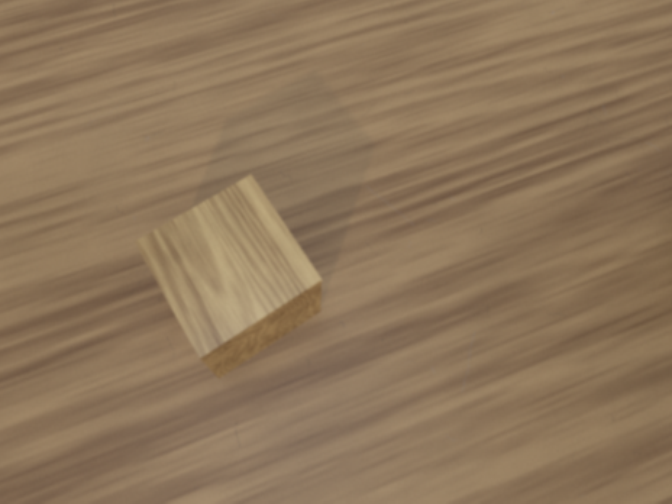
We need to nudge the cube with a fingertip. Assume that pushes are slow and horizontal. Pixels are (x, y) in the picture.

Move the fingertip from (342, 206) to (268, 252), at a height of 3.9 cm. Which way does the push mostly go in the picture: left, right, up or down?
left

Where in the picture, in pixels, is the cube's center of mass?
(234, 279)

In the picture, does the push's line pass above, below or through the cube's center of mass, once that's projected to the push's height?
Through it

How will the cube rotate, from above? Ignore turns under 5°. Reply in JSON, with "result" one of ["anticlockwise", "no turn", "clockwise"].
{"result": "no turn"}
